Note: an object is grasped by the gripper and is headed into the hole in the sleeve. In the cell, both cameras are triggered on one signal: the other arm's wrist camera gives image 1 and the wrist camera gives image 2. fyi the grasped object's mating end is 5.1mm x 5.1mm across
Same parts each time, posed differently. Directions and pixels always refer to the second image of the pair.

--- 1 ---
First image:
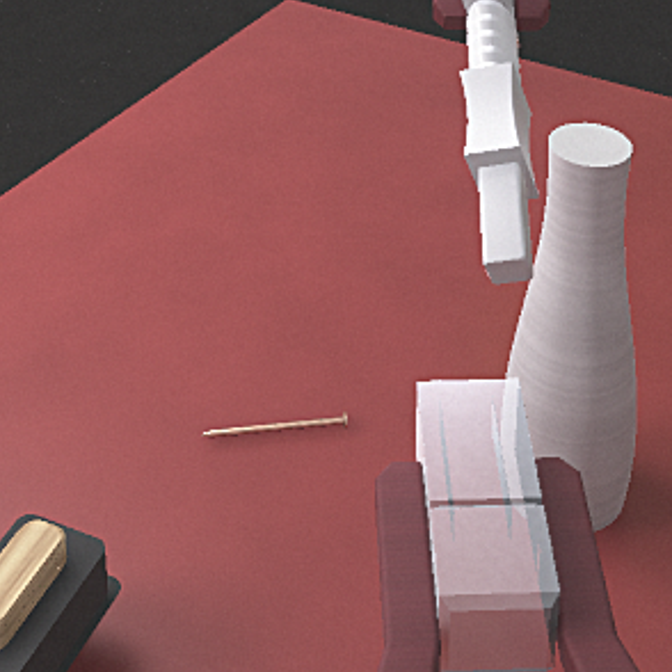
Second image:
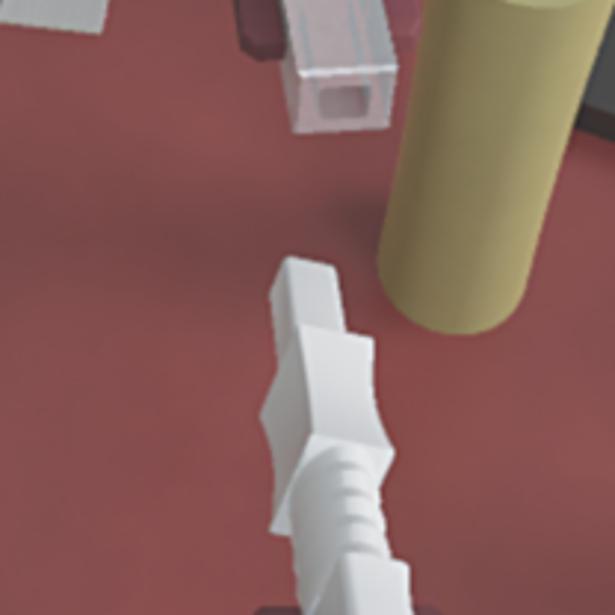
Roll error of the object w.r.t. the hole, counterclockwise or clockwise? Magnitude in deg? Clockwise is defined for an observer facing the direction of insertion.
clockwise, 17 deg
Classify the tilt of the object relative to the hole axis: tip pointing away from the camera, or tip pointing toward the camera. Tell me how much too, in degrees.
away, 17 deg

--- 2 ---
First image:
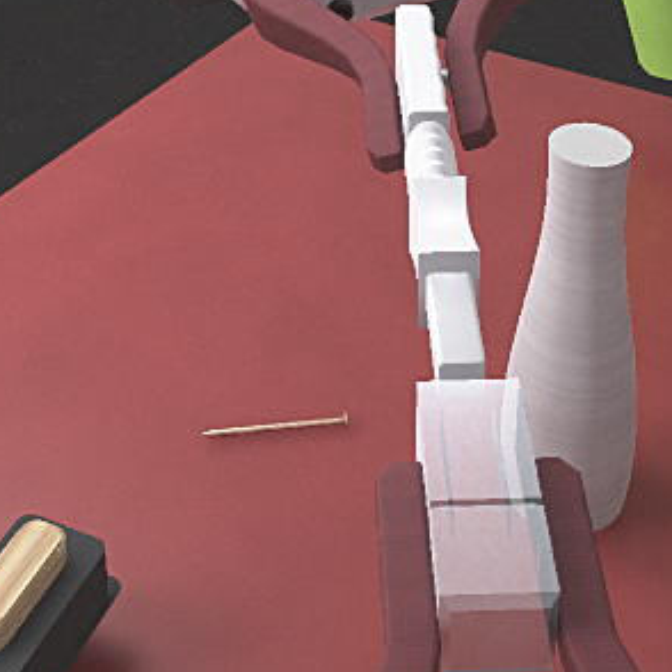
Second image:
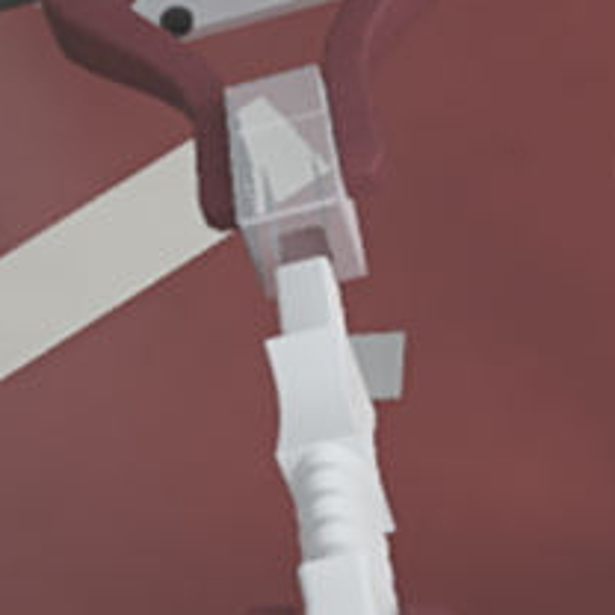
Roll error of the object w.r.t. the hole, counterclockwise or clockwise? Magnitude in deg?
0 deg
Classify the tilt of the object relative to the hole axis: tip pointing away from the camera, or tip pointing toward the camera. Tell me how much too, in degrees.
0 deg
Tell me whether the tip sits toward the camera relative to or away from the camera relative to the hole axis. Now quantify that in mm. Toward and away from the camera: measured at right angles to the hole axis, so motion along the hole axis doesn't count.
0 mm
